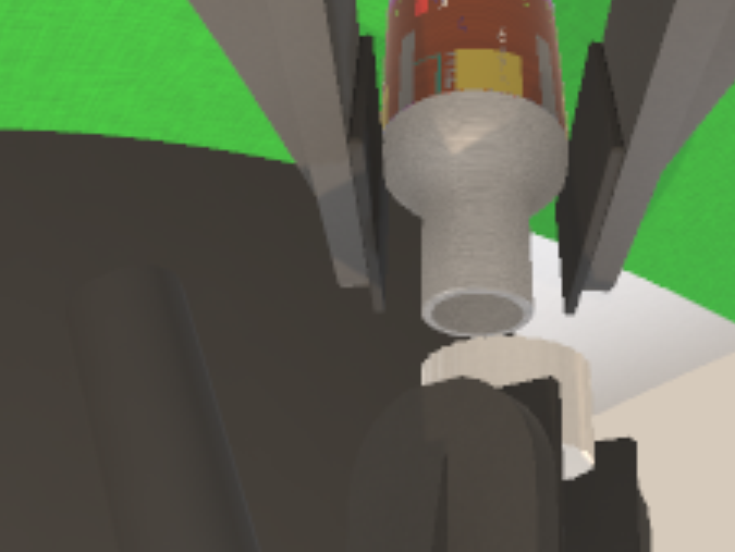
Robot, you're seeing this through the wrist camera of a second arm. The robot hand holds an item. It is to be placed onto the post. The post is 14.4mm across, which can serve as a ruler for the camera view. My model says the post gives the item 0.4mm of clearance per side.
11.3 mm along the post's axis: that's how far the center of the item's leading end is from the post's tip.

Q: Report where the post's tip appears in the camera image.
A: (477, 314)

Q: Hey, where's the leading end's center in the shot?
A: (506, 371)

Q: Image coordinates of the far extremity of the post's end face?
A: (478, 338)

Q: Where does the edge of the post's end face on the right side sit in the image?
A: (533, 315)

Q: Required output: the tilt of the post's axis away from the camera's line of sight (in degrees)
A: 62°

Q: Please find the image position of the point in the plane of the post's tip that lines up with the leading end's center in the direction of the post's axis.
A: (504, 290)

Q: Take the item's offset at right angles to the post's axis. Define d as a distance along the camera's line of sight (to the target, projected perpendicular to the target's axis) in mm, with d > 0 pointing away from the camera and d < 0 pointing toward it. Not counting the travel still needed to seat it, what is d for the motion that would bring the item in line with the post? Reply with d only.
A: 6.7

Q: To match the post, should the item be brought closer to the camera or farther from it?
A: Farther
